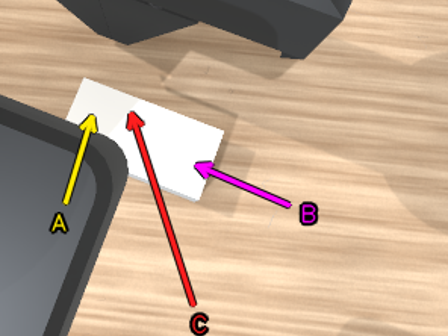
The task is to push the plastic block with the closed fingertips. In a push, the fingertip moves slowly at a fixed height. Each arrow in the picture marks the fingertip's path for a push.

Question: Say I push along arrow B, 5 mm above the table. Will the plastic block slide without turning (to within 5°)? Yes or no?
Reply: Yes

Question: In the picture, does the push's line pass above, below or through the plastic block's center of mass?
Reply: Through it

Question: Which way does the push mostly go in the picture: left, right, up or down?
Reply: left

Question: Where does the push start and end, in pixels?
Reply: From (288, 205) to (197, 165)
